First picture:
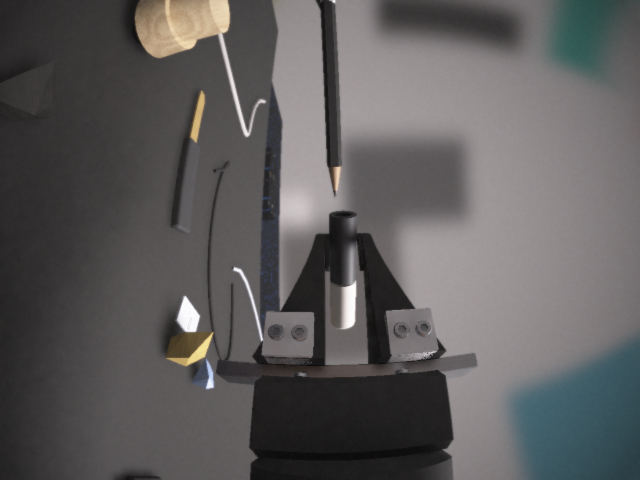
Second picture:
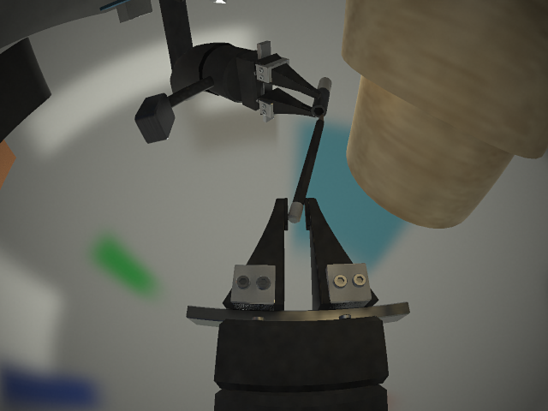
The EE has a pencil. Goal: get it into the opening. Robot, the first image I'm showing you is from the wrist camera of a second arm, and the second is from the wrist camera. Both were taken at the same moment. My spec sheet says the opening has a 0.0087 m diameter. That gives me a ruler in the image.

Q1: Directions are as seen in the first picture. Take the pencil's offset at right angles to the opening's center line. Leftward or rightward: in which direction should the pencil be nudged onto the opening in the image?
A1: Rightward

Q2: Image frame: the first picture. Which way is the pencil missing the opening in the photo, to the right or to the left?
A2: It's missing it to the left.

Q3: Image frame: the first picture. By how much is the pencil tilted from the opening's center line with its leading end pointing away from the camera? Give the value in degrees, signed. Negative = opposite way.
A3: 1

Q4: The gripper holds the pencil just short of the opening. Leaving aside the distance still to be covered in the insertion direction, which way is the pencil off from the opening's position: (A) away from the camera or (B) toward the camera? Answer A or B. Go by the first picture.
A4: A
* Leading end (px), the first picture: x=335, y=197
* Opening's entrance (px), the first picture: x=342, y=213
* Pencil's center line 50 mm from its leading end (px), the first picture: x=332, y=97
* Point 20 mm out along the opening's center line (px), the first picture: x=342, y=173
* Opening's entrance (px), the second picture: x=318, y=111
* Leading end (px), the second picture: x=322, y=113
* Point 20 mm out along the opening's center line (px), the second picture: x=316, y=123
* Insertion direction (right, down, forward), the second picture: [0.26, -0.79, 0.55]
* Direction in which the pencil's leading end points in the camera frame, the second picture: [0.28, -0.78, 0.55]
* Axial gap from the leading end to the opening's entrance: 7.4 mm
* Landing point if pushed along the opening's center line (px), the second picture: x=323, y=109
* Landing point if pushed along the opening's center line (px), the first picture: x=335, y=212

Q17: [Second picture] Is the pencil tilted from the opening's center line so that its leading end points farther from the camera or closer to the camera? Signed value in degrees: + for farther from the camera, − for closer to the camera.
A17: 0
